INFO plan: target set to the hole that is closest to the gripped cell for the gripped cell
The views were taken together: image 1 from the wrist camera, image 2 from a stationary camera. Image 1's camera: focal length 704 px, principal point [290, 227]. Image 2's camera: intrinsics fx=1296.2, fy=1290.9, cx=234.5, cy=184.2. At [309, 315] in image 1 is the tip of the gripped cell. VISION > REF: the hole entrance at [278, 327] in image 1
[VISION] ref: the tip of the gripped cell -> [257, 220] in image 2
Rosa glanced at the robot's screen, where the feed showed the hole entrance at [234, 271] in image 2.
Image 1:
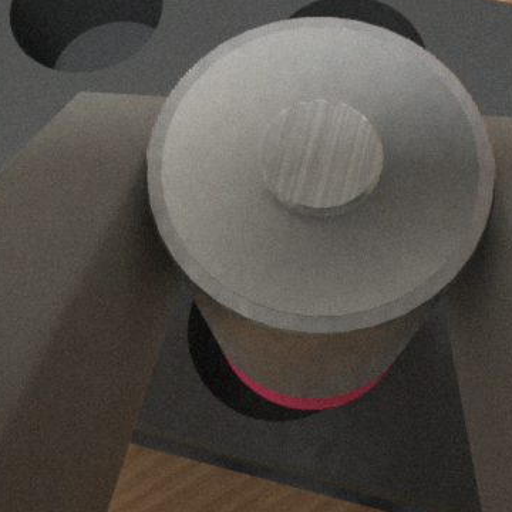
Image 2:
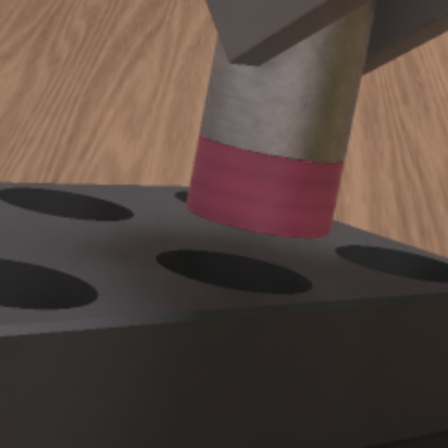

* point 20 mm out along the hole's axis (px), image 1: [274, 292]
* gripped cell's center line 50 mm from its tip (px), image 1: [320, 160]
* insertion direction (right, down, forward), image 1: [0.01, 0.35, 0.94]
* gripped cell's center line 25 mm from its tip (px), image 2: [284, 81]
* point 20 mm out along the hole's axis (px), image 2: [255, 160]
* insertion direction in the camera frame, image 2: [-0.18, 0.97, 0.15]
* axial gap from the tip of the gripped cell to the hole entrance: 9 mm
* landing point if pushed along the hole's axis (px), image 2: [248, 268]
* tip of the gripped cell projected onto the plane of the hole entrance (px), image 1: [309, 328]

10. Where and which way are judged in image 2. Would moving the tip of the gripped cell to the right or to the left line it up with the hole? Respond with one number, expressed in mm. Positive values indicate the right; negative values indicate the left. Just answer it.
-2

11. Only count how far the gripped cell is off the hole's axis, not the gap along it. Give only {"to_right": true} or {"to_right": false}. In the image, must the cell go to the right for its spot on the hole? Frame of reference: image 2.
{"to_right": false}

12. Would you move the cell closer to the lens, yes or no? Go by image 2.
Yes

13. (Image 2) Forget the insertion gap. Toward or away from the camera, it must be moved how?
Toward the camera

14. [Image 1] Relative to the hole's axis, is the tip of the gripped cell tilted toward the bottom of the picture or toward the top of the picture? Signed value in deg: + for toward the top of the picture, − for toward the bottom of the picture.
0
